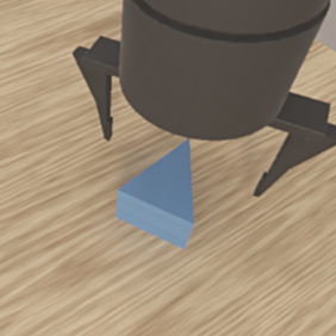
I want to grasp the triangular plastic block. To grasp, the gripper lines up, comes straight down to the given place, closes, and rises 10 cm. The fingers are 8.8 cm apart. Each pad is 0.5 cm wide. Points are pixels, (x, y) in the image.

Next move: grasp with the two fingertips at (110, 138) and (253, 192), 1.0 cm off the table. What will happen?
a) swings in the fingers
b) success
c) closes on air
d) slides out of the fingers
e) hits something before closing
b
